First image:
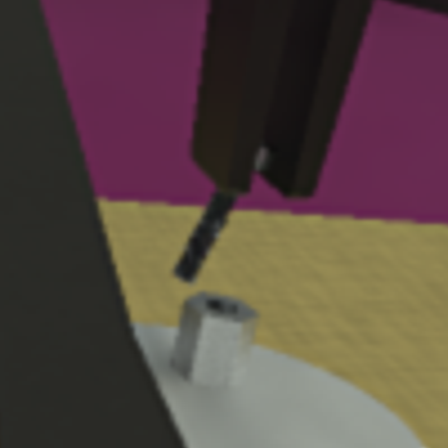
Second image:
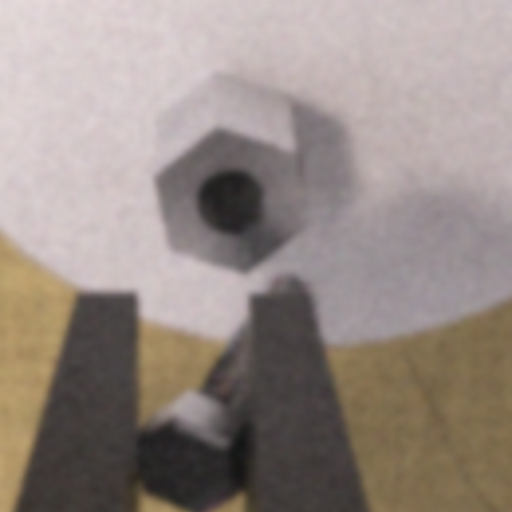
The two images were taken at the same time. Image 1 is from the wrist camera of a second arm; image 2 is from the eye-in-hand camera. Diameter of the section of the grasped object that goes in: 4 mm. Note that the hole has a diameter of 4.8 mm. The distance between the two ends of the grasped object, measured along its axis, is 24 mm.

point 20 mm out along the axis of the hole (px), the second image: (235, 339)
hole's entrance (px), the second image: (231, 202)
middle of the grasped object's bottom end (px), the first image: (182, 278)
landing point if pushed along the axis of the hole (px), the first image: (180, 287)
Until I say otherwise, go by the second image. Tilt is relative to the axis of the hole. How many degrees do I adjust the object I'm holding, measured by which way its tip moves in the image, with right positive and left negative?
-17°
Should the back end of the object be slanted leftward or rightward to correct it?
It should be slanted rightward.
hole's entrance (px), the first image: (221, 306)
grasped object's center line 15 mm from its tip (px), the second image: (227, 401)
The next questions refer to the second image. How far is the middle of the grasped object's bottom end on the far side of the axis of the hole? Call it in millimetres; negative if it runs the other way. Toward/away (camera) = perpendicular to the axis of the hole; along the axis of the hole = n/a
6.7
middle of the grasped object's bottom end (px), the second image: (290, 297)
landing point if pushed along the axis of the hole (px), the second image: (289, 287)
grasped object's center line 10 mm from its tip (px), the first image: (212, 220)
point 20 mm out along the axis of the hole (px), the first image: (248, 180)
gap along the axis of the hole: 1.6 mm
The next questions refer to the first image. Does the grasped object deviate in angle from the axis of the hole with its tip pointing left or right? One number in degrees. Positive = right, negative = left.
-15
